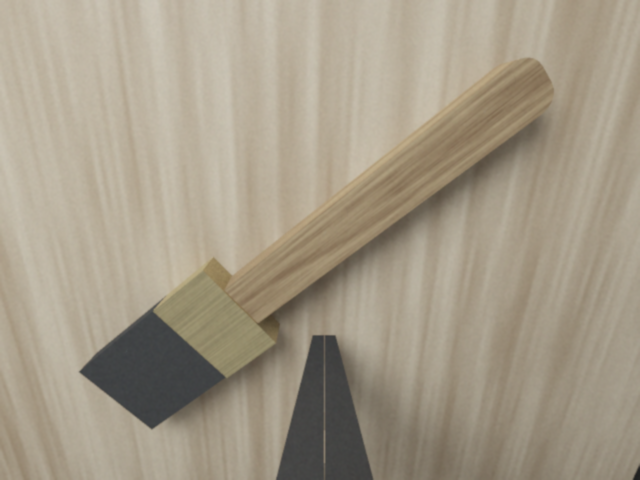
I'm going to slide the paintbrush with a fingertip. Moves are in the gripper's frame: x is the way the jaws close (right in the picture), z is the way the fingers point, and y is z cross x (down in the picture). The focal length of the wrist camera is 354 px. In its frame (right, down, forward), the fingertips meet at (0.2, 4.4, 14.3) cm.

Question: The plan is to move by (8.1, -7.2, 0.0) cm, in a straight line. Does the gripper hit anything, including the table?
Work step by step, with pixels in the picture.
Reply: Path of the gripper's tip: (324, 350) to (566, 168)
Height above the table: 0.7 cm to 0.7 cm
Nothing is in the way.
Answer: No
